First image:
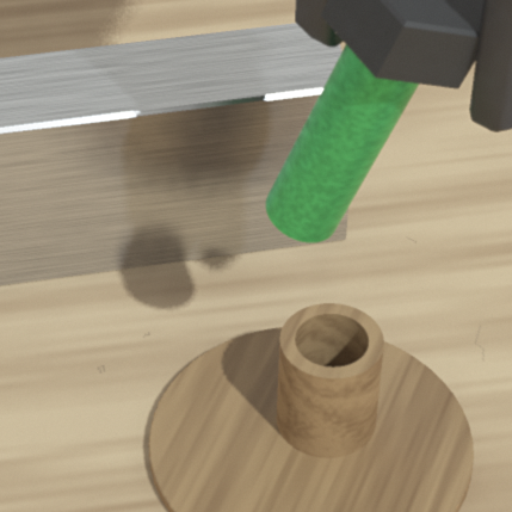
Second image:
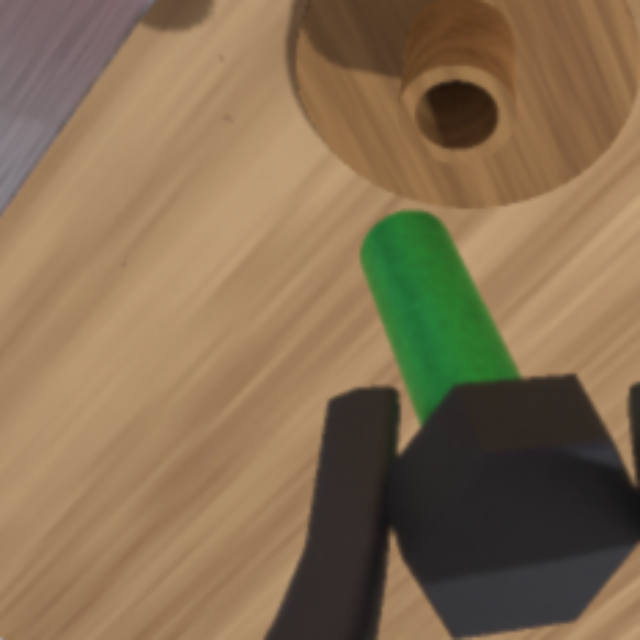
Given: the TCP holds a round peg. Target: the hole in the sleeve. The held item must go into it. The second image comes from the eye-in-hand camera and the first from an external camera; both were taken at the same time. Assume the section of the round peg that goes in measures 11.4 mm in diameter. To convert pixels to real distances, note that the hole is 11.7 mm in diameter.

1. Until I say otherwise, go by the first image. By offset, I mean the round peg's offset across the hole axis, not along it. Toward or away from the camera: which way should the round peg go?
Toward the camera
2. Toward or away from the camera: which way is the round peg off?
Away from the camera
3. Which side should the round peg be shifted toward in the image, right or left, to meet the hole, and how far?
Right, 6.3 mm
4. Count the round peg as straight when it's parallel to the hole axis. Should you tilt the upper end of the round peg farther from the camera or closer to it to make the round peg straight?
farther
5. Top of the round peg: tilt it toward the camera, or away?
Away
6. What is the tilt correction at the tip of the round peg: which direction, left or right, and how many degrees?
Right, 18°
